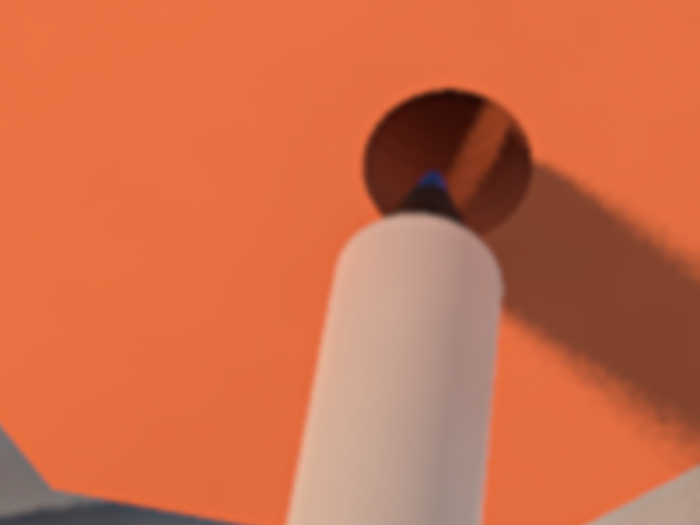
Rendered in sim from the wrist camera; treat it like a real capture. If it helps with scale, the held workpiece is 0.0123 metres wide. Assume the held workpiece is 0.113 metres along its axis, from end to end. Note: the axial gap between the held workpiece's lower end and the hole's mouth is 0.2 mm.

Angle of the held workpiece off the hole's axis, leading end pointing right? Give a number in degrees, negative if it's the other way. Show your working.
Leading end at (433, 177)
30 mm back along its center line: (401, 407)
If it were straight, that would be at (447, 371)
The difference has a component of 49.8 px left
At about 14.72 px/mm, that's 49.8 / 14.72 = 3.4 mm
Its rear end leans asin(3.4 / 30) = 7° that way, so its leading end points right
So: 7

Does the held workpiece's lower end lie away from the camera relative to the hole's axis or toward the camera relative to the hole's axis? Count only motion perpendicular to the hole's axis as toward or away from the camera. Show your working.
Leading end at (433, 177), hole at (447, 166)
Gap along the axis ≈ 0.2 mm
Pushed straight in, it lands at (432, 176)
Its miss has a component of 8.6 px away from the camera
Scale that way ≈ 11.41 px/mm
Offset = 8.6 / 11.41 = 0.8 mm
So: Away

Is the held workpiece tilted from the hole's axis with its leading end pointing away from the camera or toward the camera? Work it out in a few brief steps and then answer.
If it were straight, the held workpiece would be seen about 26° from end-on
It's seen about 32° from end-on
Its rear end leans 32 - 26 = 6° away from the camera, so its leading end points toward the camera
So: Toward

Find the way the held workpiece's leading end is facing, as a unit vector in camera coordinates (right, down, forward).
[0.13, -0.50, 0.85]

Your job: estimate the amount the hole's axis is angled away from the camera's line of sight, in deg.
26°

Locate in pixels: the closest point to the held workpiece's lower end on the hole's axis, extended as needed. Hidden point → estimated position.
(447, 167)
